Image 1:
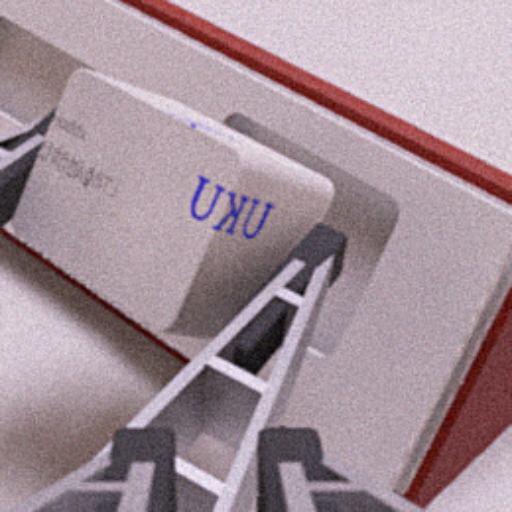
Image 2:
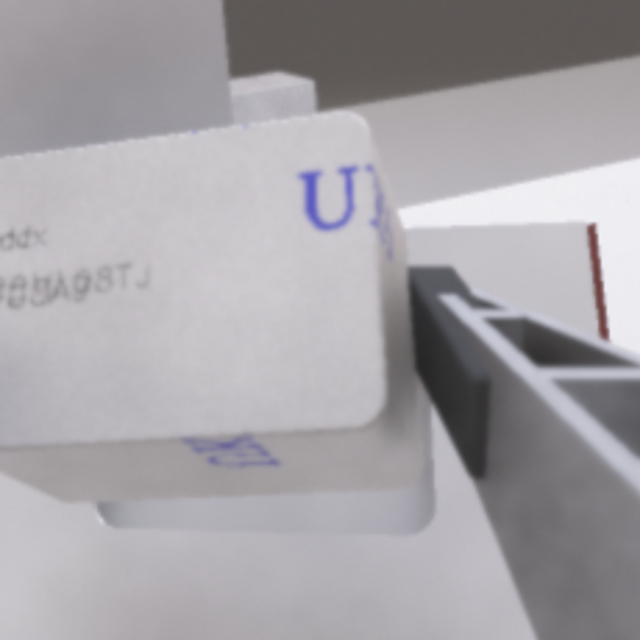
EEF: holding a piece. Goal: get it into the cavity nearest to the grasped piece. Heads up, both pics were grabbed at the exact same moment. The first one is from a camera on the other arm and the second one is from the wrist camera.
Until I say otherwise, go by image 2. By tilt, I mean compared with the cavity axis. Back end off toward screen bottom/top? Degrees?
Toward screen top, 4°

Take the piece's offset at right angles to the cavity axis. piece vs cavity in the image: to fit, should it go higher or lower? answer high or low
low

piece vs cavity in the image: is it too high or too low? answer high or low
high

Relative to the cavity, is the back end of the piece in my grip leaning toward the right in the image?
No

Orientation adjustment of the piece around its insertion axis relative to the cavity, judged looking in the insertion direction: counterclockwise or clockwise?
clockwise

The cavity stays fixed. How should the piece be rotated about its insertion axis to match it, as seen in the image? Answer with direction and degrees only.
clockwise 2 degrees

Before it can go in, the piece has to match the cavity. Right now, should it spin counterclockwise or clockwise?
clockwise
